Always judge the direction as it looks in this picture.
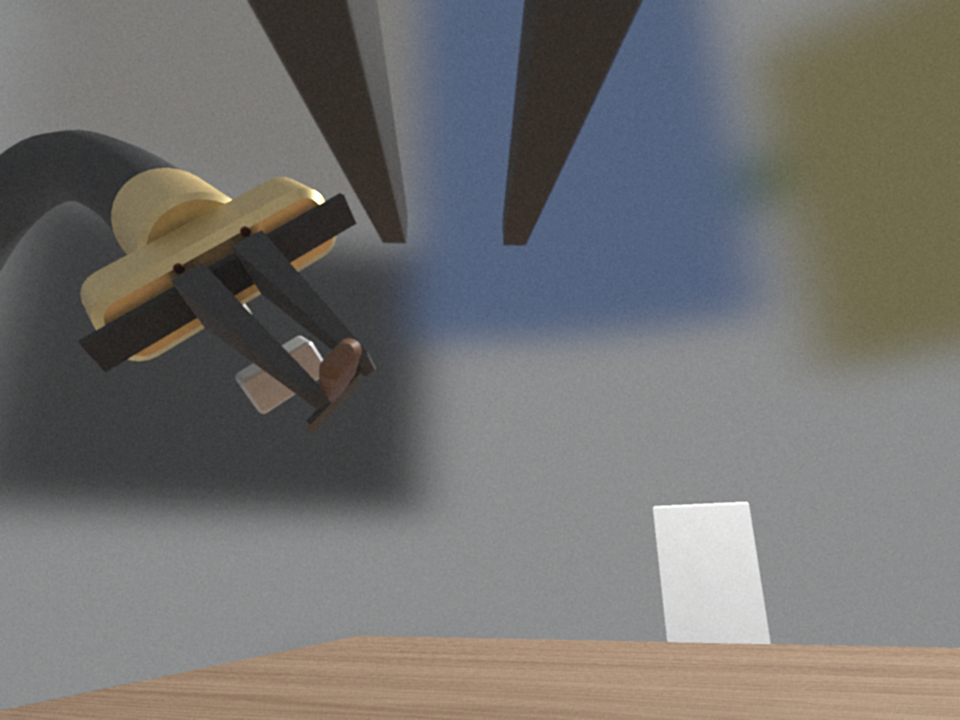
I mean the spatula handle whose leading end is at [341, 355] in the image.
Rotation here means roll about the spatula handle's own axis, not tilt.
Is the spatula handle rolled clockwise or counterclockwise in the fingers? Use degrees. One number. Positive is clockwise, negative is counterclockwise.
-11
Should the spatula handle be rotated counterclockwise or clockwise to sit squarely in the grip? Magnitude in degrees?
11 deg clockwise
